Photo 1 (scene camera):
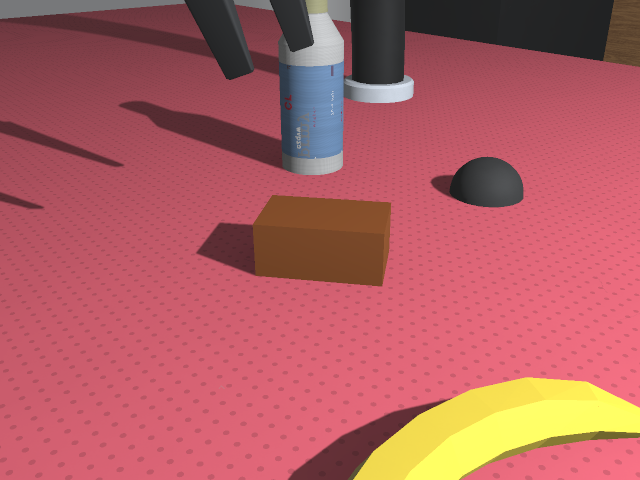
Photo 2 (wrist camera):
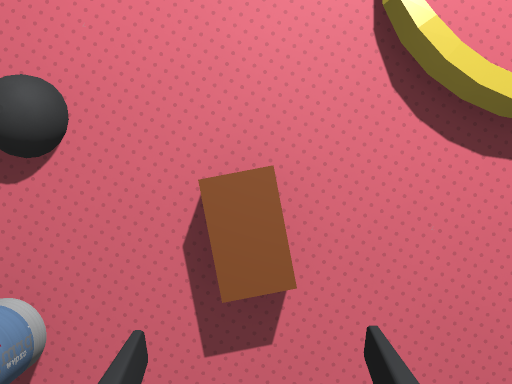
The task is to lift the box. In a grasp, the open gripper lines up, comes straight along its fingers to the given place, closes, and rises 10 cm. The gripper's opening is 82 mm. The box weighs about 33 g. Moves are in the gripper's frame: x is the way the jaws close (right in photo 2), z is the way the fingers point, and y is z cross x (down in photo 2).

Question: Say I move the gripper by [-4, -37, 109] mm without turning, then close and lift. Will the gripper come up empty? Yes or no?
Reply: Yes
